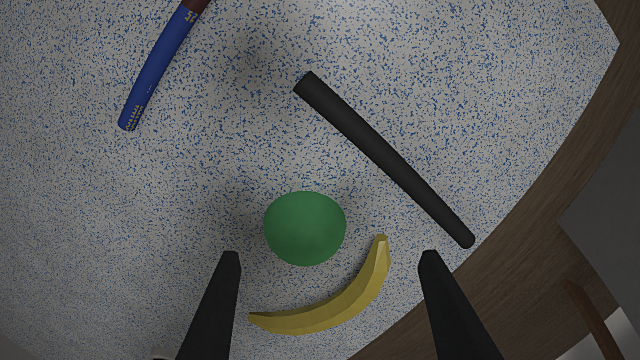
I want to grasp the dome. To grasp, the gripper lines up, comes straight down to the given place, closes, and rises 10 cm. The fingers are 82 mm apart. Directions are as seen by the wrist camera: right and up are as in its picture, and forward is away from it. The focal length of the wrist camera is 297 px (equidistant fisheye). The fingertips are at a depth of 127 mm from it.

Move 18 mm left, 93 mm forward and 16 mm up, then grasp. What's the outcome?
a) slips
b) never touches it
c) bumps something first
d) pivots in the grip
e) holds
a
